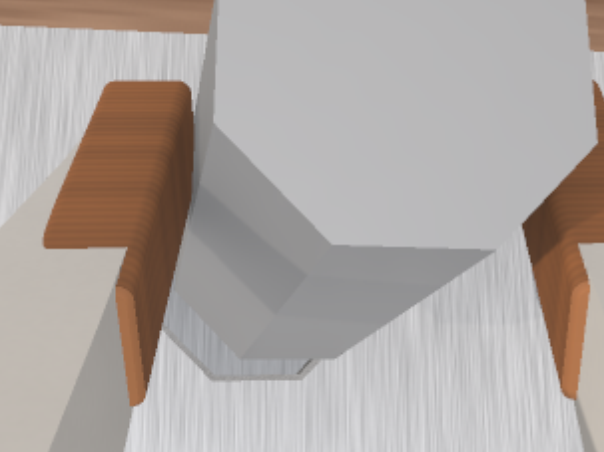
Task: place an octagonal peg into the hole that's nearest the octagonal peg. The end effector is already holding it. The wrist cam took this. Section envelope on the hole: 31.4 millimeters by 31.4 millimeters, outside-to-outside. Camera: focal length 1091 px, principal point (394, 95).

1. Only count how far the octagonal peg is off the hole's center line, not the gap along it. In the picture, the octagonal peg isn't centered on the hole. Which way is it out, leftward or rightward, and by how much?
Rightward, 3 mm
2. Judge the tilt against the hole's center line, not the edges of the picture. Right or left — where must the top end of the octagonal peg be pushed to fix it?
It must be pushed to the left.
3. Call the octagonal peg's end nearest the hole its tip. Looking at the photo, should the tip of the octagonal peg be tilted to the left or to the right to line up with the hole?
To the right.
